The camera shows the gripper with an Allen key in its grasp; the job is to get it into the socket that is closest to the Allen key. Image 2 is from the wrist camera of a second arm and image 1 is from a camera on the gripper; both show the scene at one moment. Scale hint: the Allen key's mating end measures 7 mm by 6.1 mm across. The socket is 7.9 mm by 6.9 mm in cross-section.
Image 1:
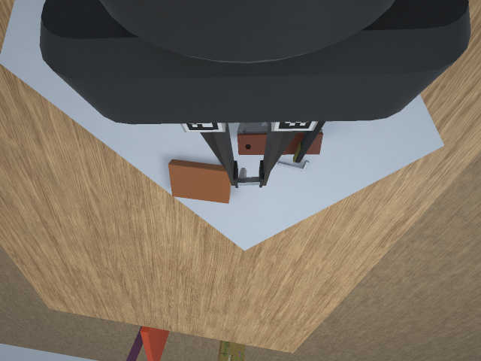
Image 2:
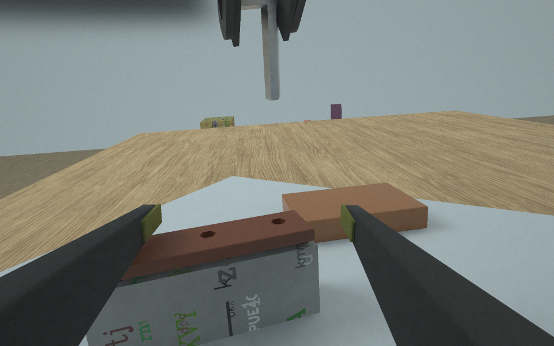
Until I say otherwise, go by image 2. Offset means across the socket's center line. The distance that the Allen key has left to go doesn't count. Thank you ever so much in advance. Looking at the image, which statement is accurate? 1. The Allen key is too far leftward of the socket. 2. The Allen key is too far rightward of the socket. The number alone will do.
2

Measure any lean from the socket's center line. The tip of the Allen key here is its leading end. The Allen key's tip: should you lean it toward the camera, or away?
toward
